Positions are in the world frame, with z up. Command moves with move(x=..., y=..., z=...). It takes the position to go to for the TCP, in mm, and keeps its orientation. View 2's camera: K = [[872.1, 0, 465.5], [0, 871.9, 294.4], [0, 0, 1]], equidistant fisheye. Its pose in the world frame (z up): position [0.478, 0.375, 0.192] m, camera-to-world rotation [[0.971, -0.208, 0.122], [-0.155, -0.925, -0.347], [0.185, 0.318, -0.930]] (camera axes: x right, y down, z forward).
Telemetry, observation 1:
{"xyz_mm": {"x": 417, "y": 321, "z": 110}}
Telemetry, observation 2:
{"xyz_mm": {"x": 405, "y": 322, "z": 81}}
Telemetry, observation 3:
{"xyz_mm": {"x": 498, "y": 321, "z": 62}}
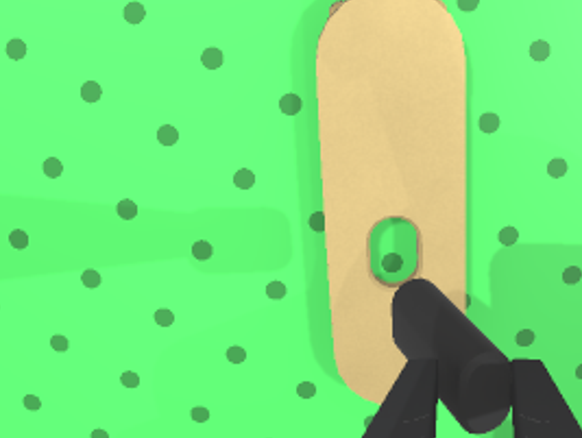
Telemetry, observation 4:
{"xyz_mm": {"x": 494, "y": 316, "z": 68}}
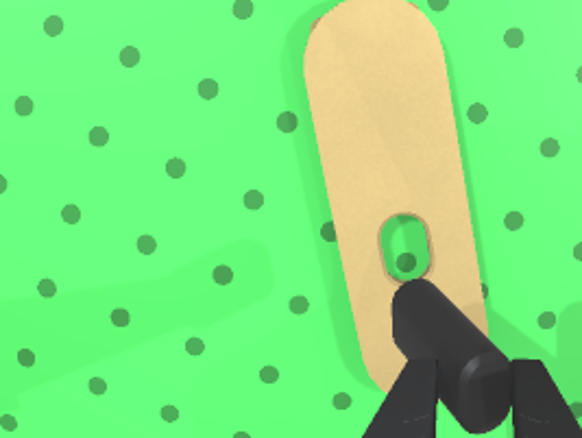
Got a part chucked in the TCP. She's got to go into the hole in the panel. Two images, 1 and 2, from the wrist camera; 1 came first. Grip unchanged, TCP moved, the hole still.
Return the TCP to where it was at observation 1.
move(x=417, y=321, z=110)
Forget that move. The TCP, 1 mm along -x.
move(x=493, y=316, z=68)
